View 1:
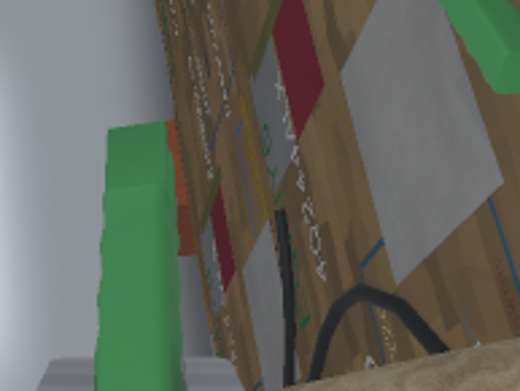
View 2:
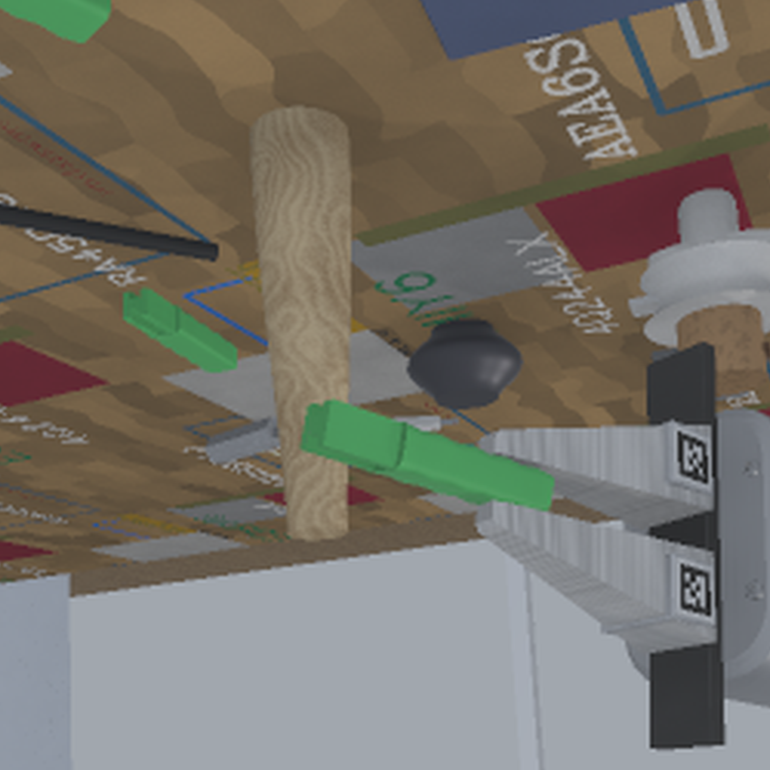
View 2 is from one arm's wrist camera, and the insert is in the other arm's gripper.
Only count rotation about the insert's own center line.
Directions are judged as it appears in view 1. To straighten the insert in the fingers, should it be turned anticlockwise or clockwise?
clockwise
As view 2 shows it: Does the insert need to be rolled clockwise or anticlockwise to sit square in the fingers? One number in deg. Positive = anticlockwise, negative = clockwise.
11
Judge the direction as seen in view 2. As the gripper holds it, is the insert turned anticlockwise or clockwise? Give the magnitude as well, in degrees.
11 degrees clockwise
